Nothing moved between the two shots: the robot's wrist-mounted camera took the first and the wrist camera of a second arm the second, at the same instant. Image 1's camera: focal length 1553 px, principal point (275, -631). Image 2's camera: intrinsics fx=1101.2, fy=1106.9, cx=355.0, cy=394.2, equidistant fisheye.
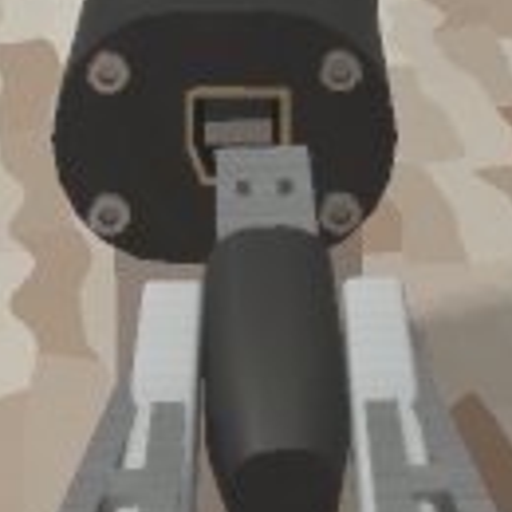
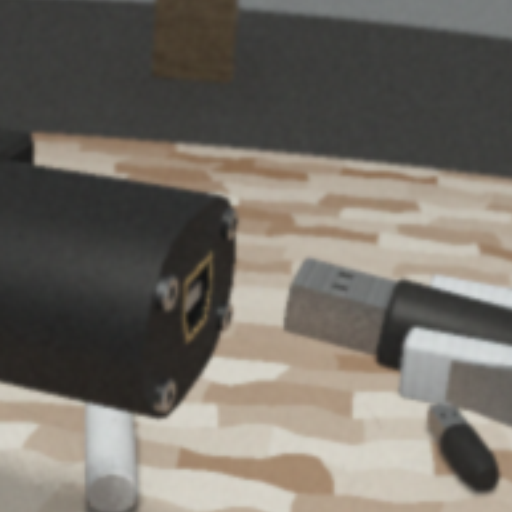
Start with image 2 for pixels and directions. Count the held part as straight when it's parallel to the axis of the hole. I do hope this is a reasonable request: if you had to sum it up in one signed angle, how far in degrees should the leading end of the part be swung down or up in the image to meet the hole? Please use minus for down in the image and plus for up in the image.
-4°
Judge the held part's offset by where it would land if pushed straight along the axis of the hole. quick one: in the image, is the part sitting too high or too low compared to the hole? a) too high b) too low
a
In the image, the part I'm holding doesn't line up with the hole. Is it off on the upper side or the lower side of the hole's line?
upper
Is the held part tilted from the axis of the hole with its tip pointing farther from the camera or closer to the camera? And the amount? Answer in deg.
5 degrees closer
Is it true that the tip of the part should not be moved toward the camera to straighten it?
Yes
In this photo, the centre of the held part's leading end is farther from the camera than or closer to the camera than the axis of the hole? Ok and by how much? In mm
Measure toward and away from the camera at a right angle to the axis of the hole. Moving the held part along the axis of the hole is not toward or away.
1.1 mm farther
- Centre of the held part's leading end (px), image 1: (261, 183)
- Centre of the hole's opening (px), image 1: (238, 136)
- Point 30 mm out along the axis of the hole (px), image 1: (231, 343)
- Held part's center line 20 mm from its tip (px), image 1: (273, 356)
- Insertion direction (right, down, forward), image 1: [-0.01, -0.03, 1.00]
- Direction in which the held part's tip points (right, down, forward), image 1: [-0.05, -0.13, 0.99]
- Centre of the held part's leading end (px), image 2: (293, 295)
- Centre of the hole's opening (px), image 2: (197, 299)
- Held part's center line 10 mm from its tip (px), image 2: (371, 316)
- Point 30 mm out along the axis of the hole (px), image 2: (432, 347)
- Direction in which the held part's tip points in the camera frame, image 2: [-0.96, -0.27, 0.05]
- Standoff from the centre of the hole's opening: 11.7 mm
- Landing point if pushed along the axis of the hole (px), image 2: (204, 278)
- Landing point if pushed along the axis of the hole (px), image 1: (261, 115)
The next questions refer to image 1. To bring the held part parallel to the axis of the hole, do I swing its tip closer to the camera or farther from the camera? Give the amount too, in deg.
6 degrees farther
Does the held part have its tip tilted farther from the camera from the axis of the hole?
No
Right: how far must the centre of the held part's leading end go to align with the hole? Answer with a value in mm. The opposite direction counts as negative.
-2.2
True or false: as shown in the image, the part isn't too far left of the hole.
True
